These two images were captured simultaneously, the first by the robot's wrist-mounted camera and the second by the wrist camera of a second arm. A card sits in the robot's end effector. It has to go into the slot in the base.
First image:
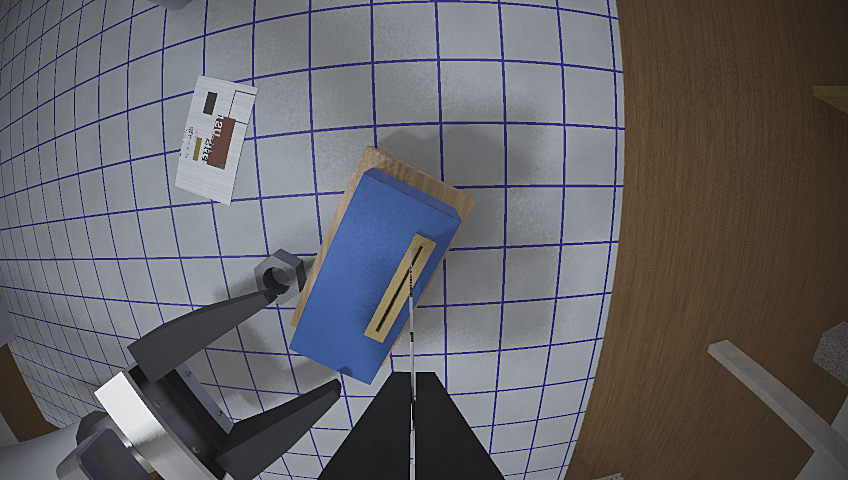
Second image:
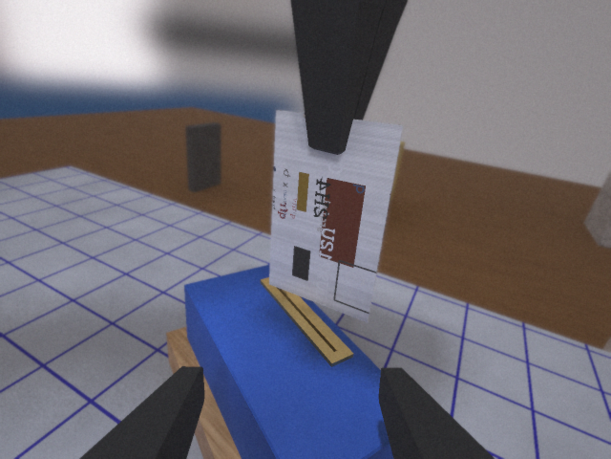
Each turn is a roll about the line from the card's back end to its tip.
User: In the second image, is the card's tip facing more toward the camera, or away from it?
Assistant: Away
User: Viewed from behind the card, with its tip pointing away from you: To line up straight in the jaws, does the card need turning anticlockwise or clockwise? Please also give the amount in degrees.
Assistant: Clockwise, 1 deg
